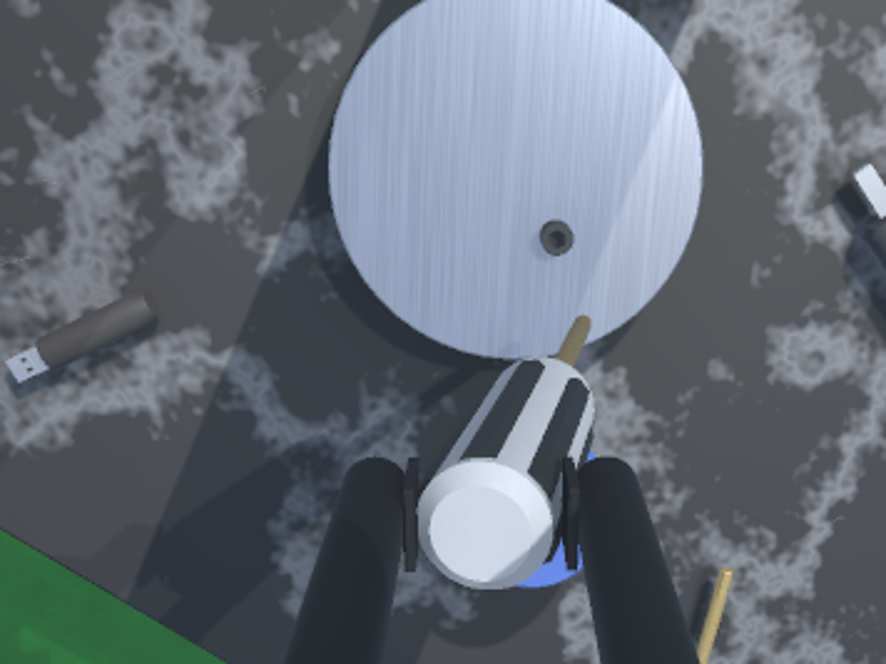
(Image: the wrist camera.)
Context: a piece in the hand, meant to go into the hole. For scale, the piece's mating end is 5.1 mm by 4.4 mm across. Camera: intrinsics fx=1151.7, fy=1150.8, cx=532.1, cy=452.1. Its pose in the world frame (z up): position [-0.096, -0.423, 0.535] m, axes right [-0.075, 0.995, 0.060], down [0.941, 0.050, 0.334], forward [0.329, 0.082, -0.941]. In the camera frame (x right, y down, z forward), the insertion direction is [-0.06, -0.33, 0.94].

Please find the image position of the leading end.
[583, 322]
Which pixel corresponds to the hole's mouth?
[557, 239]
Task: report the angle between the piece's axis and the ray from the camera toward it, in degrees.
14 deg
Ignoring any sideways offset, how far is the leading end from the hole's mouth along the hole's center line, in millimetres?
Unclear when looking along the axis: about 17 to 53 mm. A side view would settle it.
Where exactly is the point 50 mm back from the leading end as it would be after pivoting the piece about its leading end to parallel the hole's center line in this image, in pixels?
[604, 370]
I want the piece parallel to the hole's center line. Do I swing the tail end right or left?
Right
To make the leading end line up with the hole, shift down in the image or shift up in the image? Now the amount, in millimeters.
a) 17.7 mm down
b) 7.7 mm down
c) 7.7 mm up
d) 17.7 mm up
d
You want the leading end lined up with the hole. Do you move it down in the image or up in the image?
Up
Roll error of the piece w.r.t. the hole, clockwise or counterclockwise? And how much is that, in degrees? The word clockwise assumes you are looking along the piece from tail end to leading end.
Hard to tell from this view: probably between 13 deg clockwise and 22 deg counterclockwise. A closer look or another angle would help.
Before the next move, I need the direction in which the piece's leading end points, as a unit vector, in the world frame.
[-0.02, 0.21, -0.98]
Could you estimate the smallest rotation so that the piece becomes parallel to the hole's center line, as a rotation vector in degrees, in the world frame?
[-12, -1, 0]
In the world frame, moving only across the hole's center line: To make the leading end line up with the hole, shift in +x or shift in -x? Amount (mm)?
-x, 17.3 mm
